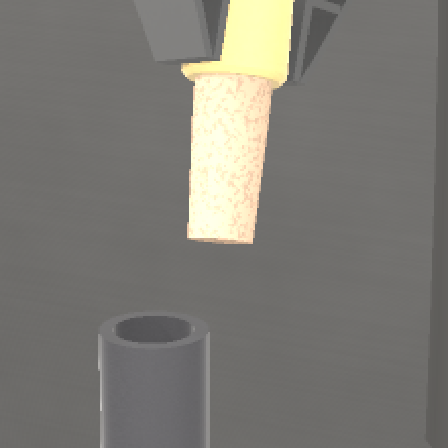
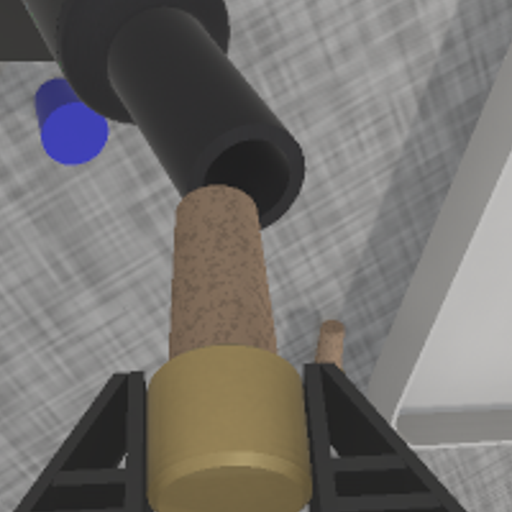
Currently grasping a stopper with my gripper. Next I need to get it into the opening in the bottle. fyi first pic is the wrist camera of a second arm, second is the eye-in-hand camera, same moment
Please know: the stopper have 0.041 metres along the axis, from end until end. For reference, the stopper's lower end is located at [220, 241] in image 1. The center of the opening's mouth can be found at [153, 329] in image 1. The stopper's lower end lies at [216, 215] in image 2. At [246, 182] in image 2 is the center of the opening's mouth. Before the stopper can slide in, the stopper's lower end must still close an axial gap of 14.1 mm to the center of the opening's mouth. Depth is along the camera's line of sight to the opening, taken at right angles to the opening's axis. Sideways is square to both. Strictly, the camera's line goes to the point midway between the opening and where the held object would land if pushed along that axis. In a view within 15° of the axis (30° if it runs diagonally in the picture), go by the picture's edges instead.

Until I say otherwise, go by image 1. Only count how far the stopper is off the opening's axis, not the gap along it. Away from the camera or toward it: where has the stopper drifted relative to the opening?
Away from it
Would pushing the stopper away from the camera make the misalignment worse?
Yes
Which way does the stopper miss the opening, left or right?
right
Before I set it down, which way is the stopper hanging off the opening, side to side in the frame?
Right
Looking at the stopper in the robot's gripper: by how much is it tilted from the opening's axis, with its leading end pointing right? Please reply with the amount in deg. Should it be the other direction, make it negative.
-5
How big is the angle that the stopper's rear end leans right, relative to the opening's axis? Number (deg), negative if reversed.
5
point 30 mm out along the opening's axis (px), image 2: [336, 307]
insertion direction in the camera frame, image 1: [0.00, 0.95, 0.31]
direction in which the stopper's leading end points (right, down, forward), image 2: [-0.04, -0.82, 0.58]
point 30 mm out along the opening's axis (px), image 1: [151, 147]
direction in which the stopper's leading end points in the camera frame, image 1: [-0.08, 0.99, -0.05]
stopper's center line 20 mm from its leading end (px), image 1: [230, 117]
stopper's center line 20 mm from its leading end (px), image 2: [222, 343]
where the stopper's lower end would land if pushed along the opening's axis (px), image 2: [180, 160]
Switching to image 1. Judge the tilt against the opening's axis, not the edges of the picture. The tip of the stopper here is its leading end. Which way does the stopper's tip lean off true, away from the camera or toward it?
Toward
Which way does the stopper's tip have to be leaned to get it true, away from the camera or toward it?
Away
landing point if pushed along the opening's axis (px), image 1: [220, 324]
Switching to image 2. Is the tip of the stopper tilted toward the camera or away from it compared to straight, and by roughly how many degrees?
Toward the camera, 3°
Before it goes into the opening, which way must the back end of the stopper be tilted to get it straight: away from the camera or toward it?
The back end must be tilted 3° toward the camera.
